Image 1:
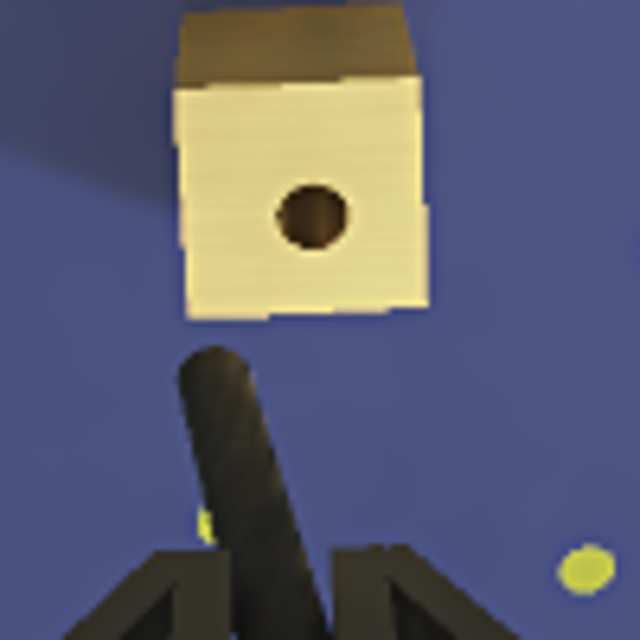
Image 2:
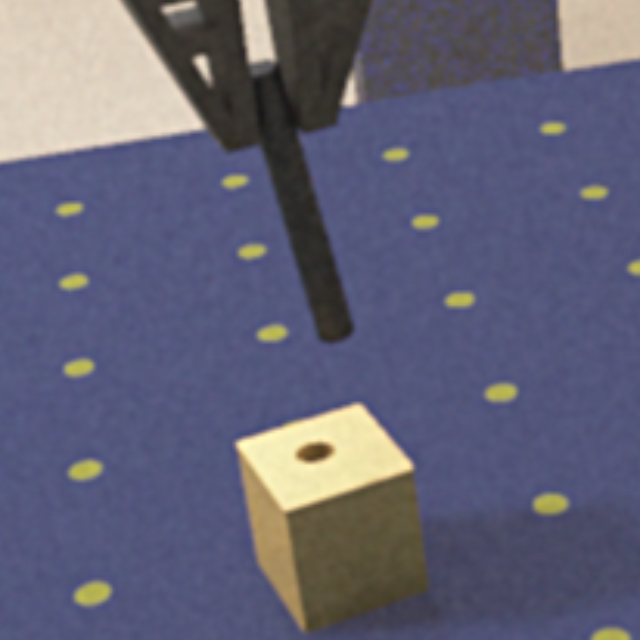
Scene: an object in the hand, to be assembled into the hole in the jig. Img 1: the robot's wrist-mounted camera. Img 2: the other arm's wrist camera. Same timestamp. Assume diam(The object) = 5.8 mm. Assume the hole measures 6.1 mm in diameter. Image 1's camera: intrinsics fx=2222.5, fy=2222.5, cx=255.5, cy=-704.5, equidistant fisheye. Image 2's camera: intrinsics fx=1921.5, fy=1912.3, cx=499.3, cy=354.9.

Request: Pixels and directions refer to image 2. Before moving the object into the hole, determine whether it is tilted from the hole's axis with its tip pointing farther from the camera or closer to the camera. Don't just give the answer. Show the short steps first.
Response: If it were straight, the object would be seen about 61° from end-on
It's seen about 59° from end-on
Its back end leans 61 - 59 = 2° closer to the camera, so its tip points farther from the camera
=> Farther
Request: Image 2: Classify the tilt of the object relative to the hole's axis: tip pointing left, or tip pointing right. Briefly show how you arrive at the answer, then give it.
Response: Tip at (336, 334)
30 mm back along its center line: (285, 159)
If it were straight, that would be at (310, 151)
The difference has a component of 25.8 px left
At about 7.12 px/mm, that's 25.8 / 7.12 = 3.6 mm
Its back end leans asin(3.6 / 30) = 7° that way, so its tip points right
=> Right
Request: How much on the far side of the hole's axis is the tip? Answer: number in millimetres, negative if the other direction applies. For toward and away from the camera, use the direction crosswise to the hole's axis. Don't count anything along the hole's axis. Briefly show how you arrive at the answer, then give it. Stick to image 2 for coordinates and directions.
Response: Image 2: tip at (336, 334), hole at (315, 452)
Image 1: tip at (213, 376), hole at (313, 217)
Let g be the gap along the axis, d the offset away from image 2's camera, and s the offset to the right in image 2
s ≈ 5.8 mm
In image 2 it looks 16.9 mm out along the axis: 0.85 g + 0.53 d - 0.01 s = 16.9
In image 1 it looks 12.3 mm out along the axis: 0.37 g + 0.88 d - 0.29 s = 12.3
Solving: g = 13.6 mm, d = 10.2 mm
=> 10.2
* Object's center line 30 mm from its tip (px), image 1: (264, 565)
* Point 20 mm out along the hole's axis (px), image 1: (320, 314)
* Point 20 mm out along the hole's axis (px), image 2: (296, 335)
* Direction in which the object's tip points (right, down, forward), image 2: [0.20, 0.82, 0.54]
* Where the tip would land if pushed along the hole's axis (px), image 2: (348, 411)
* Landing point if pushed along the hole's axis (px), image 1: (215, 307)
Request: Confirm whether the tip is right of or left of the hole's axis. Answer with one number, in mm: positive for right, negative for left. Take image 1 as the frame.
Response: -8.2
